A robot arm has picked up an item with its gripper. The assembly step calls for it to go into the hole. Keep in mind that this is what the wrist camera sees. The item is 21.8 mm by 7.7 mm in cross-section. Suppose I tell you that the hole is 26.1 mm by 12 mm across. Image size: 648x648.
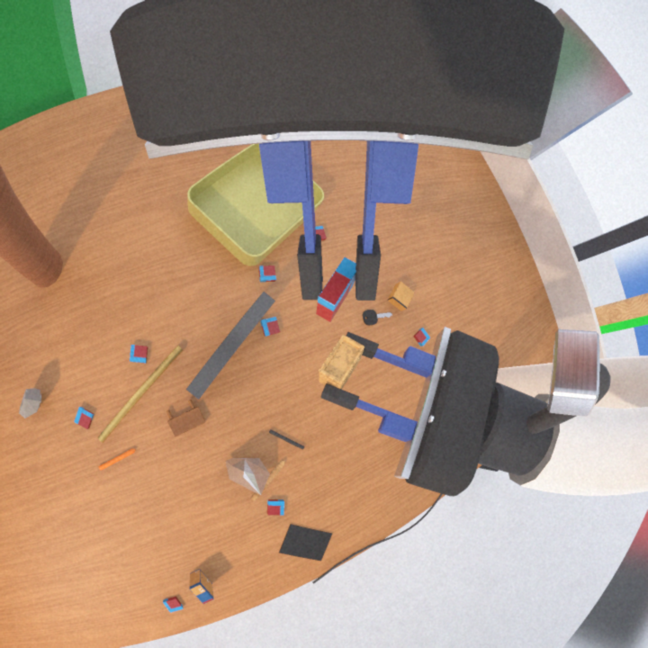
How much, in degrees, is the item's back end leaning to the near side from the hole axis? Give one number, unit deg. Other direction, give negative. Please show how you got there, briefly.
If it were straight, the item would be seen about 32° from end-on
It's seen about 23° from end-on
Its back end leans 32 - 23 = 9° to the near side, so its leading end points to the far side
Answer: 9
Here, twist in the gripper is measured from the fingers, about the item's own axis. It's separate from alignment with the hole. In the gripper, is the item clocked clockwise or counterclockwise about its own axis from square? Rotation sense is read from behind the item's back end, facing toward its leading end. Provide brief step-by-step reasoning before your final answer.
Across its leading end, its midline runs from (327, 295) to (342, 303)
Square in the fingers, that would run from (326, 299) to (343, 300)
So it's rolled about 29° clockwise
Answer: clockwise
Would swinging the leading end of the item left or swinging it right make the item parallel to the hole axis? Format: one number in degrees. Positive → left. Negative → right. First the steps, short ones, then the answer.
Leading end at (334, 299)
20 mm back along its center line: (339, 281)
If it were straight, that would be at (337, 274)
The difference has a component of 3.4 px right
At about 2.4 px/mm, that's 3.4 / 2.4 = 1.4 mm
Its back end leans asin(1.4 / 20) = 4° that way, so its leading end points left
Answer: -4
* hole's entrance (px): (342, 358)
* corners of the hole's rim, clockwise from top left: (344, 339), (359, 347), (339, 378), (324, 369)
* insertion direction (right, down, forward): [-0.02, 0.47, 0.88]
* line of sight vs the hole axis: 22 deg
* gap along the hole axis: 71.2 mm
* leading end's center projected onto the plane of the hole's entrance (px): (329, 357)
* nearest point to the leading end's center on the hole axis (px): (352, 301)
